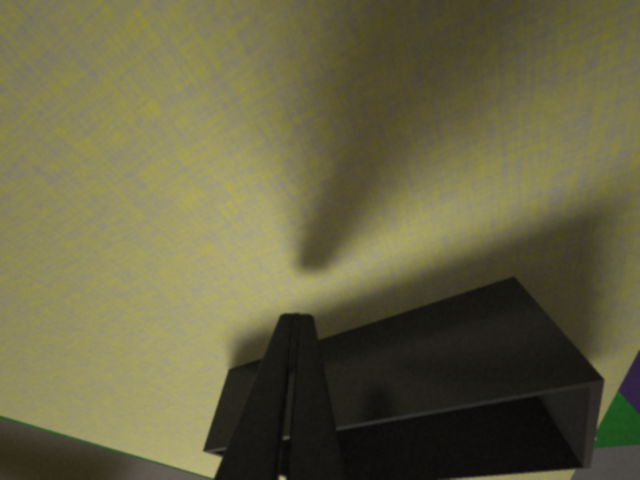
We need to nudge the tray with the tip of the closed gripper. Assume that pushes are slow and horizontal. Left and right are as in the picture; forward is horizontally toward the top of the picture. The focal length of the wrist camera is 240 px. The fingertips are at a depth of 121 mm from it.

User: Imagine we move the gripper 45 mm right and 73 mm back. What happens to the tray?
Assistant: It slides along with almost no turn.
